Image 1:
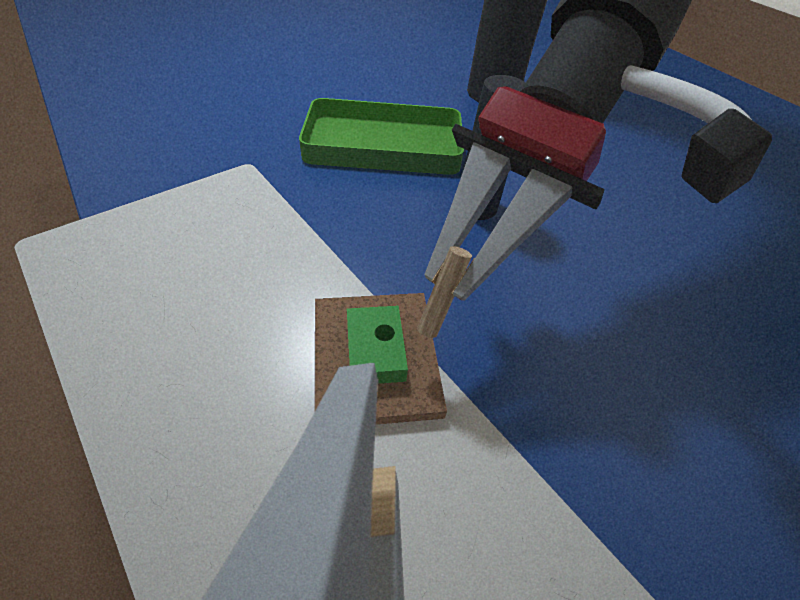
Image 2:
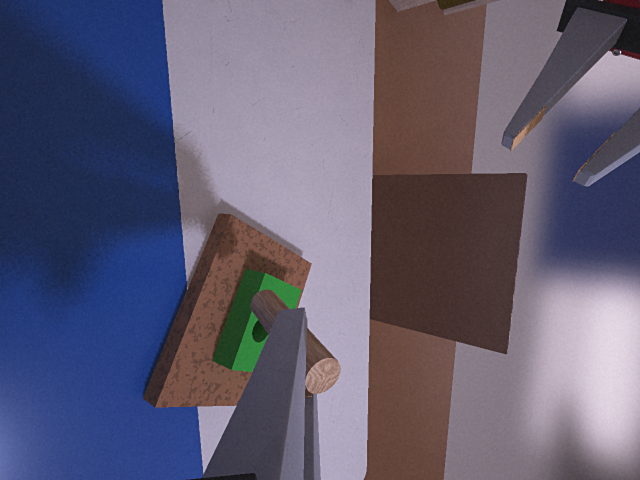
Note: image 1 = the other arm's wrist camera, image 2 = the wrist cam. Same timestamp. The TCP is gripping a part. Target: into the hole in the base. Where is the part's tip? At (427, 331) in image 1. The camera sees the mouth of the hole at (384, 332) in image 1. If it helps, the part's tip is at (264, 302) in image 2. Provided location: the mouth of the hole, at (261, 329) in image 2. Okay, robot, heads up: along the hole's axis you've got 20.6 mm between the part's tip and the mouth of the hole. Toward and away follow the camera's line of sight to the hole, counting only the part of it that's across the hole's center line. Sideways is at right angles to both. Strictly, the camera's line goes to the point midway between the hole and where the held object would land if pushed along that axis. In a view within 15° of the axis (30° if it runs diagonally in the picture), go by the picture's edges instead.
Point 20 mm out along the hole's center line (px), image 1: (385, 317)

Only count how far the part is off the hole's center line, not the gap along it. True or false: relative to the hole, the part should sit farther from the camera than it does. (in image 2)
True

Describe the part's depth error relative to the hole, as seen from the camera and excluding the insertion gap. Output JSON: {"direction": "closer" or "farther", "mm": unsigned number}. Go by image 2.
{"direction": "closer", "mm": 28.8}
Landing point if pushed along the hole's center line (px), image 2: (238, 295)
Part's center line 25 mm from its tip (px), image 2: (282, 325)
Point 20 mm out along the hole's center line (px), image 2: (285, 338)

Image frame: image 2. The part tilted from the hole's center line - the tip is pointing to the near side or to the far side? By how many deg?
18.4° to the far side

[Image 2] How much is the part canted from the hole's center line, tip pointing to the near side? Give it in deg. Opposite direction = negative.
-18.4

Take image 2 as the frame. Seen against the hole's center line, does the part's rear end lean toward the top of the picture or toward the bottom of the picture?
Down

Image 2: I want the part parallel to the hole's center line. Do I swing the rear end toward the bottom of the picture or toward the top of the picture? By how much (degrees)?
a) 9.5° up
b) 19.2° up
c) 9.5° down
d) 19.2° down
b
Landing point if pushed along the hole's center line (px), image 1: (424, 347)
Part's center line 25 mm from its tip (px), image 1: (439, 302)

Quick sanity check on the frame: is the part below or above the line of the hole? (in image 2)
Above

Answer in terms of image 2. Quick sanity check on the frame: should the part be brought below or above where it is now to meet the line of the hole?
Below

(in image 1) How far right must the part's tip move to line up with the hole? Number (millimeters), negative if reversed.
-31.3
